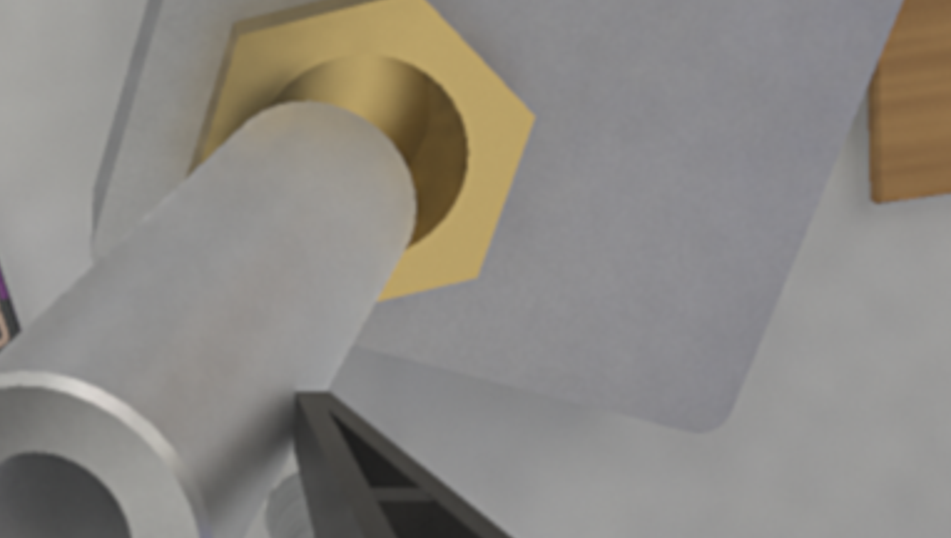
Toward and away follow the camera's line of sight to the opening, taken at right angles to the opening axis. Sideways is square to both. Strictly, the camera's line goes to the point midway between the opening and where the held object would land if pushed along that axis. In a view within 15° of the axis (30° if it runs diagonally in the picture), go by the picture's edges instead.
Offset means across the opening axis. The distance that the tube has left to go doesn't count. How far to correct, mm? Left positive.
-8 mm
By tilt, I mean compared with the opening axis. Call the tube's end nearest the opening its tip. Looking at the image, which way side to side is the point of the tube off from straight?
Right
